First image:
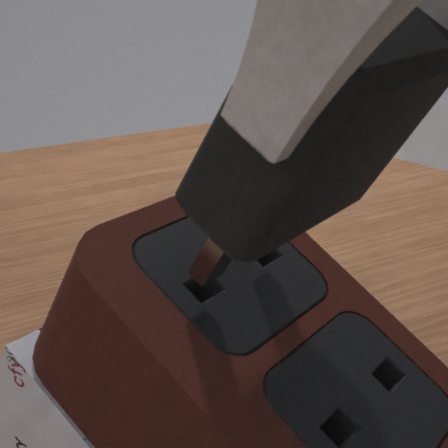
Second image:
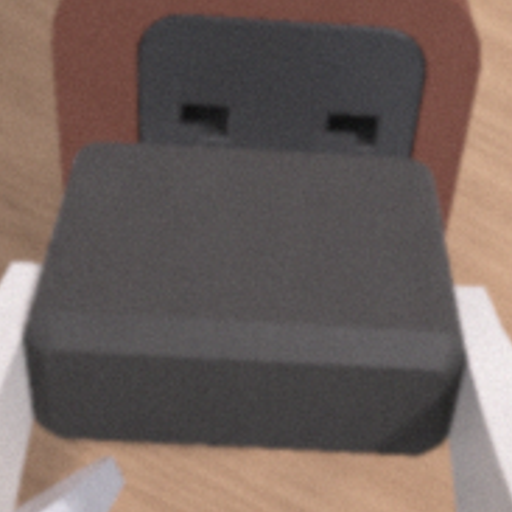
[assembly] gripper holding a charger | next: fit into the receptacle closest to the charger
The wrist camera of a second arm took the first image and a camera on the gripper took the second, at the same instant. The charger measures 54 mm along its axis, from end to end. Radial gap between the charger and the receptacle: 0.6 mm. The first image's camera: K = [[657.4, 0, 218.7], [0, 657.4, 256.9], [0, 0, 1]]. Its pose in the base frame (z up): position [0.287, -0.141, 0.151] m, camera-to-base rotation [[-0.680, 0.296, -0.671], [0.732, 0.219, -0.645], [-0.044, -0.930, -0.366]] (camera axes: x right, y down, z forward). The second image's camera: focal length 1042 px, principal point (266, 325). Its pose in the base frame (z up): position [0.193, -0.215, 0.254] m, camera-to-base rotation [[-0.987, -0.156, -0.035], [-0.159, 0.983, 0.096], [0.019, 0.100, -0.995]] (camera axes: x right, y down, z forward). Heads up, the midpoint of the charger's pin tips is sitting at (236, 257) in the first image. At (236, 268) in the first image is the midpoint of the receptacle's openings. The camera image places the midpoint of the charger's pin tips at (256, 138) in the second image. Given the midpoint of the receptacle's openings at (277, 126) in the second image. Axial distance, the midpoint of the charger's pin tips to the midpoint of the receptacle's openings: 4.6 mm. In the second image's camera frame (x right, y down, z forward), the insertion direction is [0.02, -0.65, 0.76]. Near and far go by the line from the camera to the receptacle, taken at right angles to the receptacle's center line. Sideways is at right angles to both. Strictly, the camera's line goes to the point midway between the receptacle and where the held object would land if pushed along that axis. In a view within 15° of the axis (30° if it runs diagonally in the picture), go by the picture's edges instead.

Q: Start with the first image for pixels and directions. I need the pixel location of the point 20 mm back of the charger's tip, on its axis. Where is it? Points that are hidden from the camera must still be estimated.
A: (283, 187)

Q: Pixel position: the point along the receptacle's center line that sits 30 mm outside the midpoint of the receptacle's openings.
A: (307, 164)

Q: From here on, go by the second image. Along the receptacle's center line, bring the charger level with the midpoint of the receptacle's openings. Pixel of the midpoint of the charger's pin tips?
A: (257, 122)

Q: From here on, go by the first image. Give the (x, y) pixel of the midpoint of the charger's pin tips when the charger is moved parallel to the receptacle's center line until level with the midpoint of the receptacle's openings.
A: (226, 271)

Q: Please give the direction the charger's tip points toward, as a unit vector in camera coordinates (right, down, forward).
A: [-0.42, 0.65, 0.63]

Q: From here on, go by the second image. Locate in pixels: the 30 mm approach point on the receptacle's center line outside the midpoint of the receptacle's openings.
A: (274, 248)

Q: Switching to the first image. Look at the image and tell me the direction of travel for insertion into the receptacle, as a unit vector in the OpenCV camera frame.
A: [-0.42, 0.65, 0.63]

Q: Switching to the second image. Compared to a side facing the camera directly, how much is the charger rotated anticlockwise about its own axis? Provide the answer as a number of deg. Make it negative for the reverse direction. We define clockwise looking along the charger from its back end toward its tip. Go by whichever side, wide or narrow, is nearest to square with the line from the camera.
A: 0
